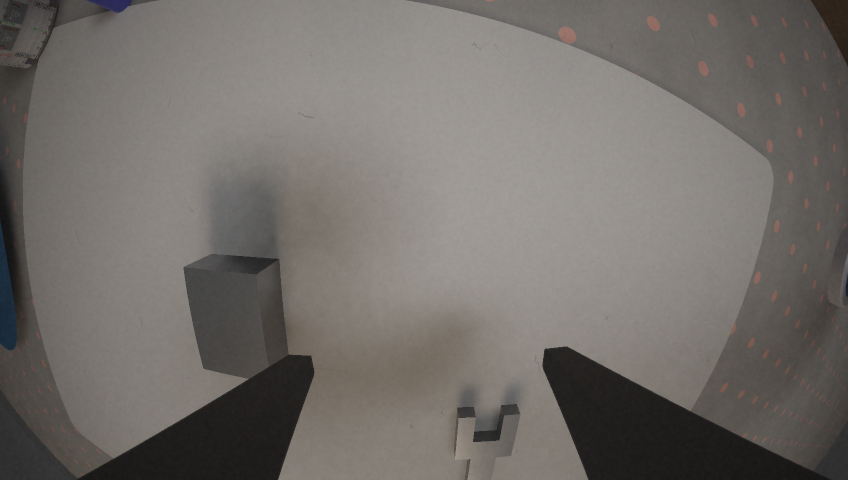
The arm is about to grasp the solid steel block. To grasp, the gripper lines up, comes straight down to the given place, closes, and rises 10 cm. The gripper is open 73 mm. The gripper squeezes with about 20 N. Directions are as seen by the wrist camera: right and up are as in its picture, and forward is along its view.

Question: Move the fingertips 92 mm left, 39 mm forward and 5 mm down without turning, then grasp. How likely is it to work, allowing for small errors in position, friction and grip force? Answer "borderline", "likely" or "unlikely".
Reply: borderline

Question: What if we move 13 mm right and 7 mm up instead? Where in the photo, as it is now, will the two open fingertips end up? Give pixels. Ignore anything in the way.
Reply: (352, 346) and (581, 334)

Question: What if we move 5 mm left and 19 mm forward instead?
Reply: (315, 345) and (512, 340)
